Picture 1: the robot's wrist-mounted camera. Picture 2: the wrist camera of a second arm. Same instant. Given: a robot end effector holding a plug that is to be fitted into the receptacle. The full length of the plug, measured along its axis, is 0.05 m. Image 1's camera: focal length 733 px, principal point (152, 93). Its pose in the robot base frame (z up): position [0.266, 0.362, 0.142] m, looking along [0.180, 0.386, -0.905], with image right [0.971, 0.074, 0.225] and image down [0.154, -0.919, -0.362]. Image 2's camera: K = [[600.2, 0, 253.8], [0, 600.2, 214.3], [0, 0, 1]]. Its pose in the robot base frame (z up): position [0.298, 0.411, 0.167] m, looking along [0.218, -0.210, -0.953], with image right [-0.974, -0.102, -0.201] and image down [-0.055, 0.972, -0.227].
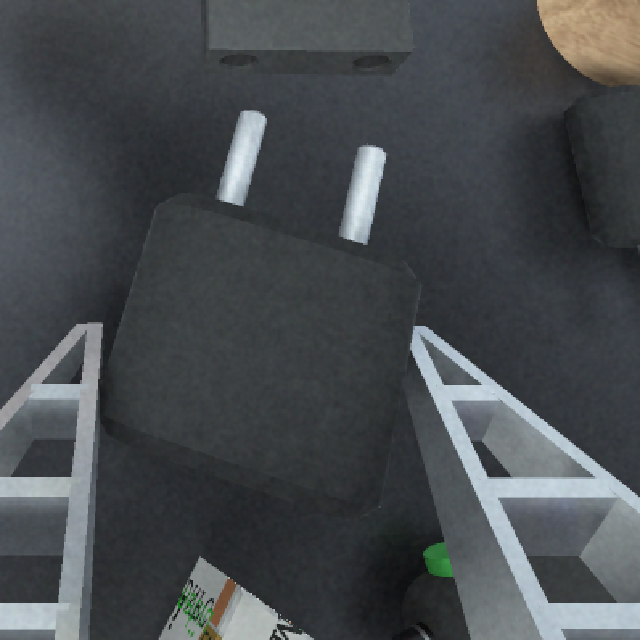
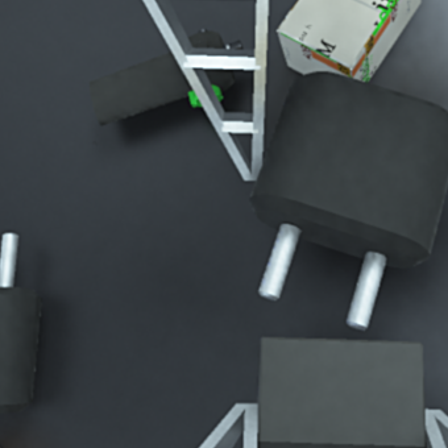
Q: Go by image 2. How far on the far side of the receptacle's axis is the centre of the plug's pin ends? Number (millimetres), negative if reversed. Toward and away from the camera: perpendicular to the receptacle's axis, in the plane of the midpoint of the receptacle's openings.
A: 12.0
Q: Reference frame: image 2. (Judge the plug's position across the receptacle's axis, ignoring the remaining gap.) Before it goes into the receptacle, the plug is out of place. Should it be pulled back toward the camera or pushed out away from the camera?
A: Pulled back
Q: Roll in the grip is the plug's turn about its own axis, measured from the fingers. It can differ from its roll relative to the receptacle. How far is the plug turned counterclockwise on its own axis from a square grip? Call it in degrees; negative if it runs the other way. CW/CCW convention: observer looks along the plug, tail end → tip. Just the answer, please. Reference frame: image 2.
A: 0
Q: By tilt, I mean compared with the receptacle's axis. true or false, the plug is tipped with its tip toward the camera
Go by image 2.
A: true
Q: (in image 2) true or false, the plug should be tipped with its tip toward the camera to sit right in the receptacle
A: false
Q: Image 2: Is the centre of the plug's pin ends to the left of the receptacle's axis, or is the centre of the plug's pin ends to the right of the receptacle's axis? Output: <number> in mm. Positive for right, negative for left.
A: -5.0
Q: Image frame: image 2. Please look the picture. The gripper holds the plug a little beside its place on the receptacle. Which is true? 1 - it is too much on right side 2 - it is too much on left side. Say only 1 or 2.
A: 2
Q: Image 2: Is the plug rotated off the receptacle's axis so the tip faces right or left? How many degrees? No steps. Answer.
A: 17° left
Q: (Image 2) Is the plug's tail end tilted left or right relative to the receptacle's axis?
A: Right
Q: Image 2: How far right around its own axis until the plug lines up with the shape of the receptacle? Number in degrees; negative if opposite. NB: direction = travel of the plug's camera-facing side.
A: 0
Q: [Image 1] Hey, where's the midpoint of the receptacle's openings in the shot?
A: (304, 62)
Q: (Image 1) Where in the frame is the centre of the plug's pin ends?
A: (313, 131)
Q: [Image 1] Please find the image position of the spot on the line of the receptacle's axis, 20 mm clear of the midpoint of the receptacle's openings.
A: (314, 201)
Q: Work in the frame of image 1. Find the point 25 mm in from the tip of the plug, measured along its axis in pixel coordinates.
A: (274, 289)
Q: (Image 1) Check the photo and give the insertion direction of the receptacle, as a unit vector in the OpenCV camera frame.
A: [0.00, -0.94, 0.34]
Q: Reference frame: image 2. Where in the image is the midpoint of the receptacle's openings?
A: (337, 340)
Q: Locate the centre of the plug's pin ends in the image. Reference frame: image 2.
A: (311, 312)
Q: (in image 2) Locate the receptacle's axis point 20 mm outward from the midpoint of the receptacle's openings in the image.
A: (337, 234)
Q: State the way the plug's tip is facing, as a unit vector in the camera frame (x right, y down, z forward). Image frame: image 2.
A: [-0.32, 0.91, -0.27]
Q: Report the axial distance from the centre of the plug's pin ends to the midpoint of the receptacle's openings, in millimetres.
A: 6.3
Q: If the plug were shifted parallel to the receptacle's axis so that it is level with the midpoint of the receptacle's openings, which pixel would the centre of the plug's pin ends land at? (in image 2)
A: (311, 343)
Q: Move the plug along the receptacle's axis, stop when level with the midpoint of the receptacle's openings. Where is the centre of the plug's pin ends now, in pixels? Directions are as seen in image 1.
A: (310, 93)
